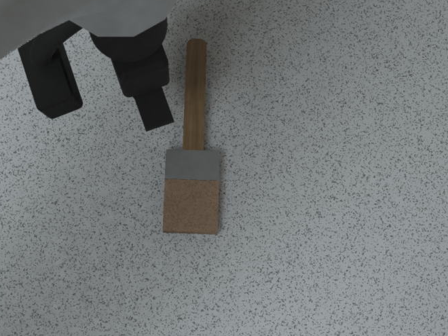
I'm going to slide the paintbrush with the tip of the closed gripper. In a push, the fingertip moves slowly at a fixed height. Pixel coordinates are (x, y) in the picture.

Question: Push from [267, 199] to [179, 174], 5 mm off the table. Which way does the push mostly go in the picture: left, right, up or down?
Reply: left

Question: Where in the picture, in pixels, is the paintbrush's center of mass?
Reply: [192, 153]

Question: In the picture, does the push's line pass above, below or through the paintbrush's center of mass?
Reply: Below it

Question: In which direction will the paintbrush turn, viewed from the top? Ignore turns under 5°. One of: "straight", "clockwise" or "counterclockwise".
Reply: clockwise
